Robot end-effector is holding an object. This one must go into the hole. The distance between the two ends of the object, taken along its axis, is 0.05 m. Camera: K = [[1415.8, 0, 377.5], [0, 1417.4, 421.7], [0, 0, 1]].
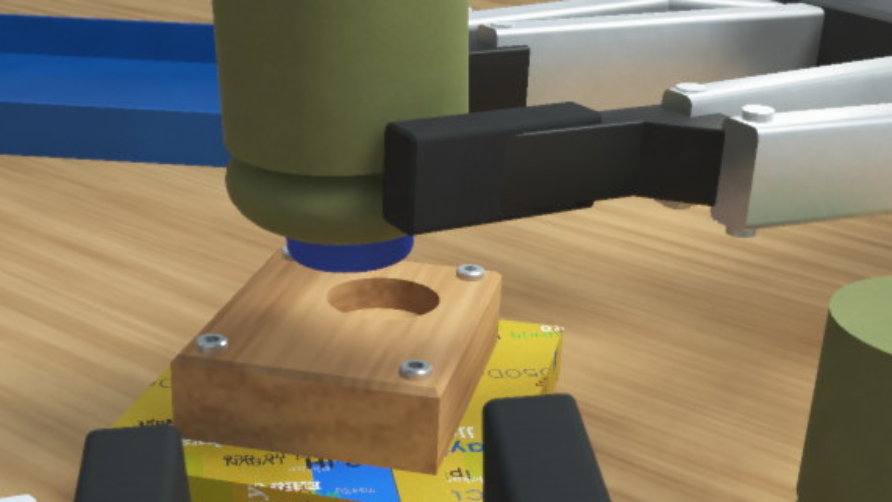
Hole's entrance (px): (383, 298)
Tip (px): (350, 249)
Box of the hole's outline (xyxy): [326, 277, 439, 319]
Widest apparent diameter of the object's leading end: 120 px
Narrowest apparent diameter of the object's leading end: 46 px
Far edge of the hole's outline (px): (383, 277)
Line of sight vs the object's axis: 68°
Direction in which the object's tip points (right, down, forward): [0.03, 0.87, 0.49]
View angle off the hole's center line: 68°
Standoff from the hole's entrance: 20 mm
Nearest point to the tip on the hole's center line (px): (386, 194)
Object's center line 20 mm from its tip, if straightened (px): (352, 128)
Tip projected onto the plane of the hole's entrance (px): (348, 362)
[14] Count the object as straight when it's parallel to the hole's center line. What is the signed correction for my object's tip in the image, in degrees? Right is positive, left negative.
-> -3°
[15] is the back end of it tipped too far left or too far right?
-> left
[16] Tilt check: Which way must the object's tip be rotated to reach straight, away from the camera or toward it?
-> The tip must be rotated 3° toward the camera.
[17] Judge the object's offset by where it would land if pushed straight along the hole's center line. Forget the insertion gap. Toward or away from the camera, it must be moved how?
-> Away from the camera
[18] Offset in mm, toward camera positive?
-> 30 mm
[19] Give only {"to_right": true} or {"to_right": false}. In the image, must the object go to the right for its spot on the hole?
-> {"to_right": true}
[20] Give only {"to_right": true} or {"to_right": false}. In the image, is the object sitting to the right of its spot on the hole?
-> {"to_right": false}
